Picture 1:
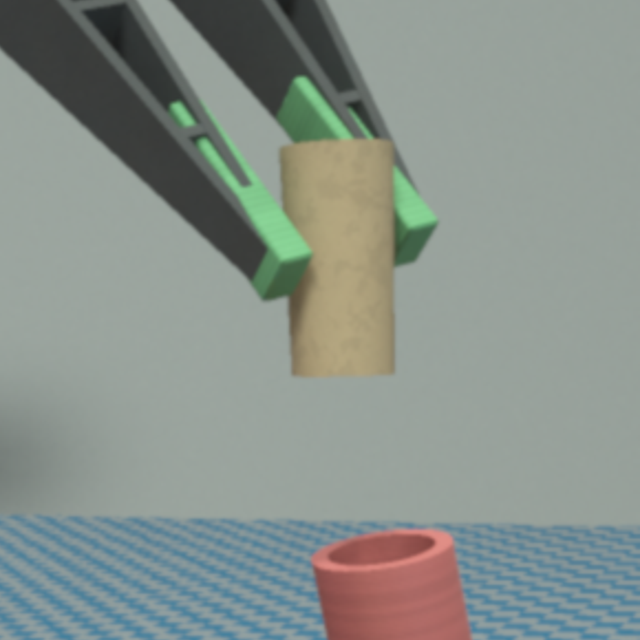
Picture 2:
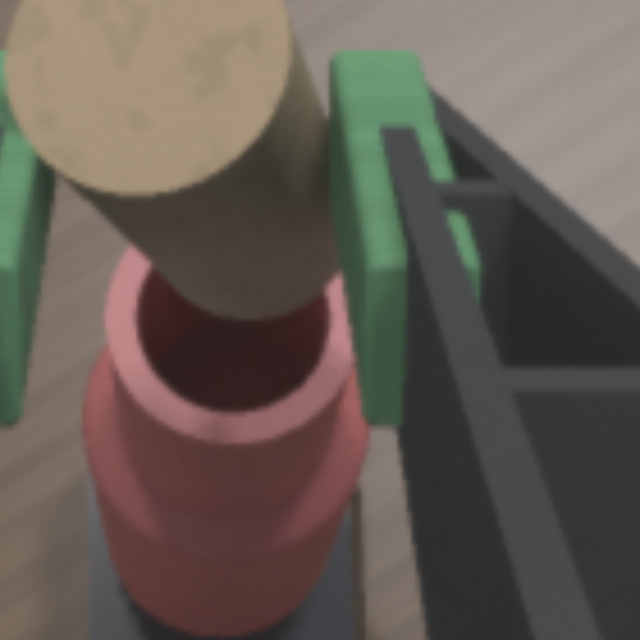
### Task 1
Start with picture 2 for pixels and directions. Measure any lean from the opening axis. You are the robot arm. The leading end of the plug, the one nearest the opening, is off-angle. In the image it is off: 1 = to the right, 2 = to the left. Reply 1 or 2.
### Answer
1

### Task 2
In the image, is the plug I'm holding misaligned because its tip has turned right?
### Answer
Yes

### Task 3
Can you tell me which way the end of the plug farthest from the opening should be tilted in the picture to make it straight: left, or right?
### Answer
Right

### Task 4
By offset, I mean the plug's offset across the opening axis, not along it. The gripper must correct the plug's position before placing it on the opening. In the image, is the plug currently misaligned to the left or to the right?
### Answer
To the right

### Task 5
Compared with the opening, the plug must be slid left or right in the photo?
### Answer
Left
